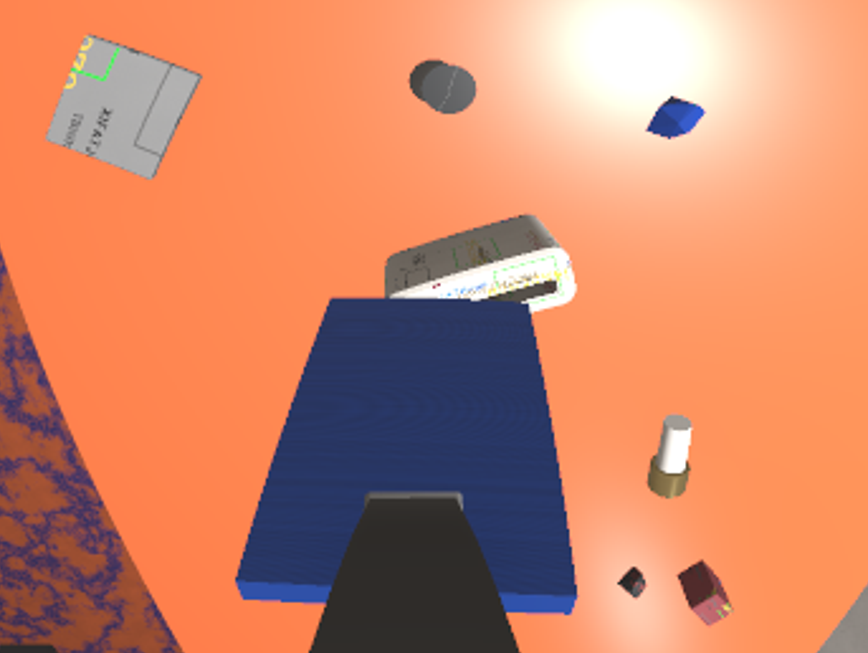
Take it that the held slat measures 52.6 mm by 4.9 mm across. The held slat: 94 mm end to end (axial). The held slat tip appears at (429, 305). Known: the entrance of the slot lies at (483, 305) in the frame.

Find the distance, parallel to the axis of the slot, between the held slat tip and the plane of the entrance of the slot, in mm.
40.5 mm

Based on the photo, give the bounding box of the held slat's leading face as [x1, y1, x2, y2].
[330, 296, 528, 318]

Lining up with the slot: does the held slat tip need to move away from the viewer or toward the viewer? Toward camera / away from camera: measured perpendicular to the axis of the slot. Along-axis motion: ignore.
away

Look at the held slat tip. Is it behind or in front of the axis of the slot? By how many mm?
in front, 22.3 mm

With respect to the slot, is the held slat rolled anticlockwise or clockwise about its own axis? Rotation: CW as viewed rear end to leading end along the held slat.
clockwise

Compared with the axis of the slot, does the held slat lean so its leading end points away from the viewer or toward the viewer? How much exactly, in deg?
toward, 2°

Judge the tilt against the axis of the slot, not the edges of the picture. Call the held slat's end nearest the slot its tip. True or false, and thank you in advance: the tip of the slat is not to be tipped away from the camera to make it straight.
False

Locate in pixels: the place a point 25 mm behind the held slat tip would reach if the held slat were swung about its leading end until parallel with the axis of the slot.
(435, 347)

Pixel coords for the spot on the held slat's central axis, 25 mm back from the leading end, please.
(424, 353)

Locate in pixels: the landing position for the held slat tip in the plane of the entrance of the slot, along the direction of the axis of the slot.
(422, 257)

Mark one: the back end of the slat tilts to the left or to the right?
left

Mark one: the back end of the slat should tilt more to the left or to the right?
right
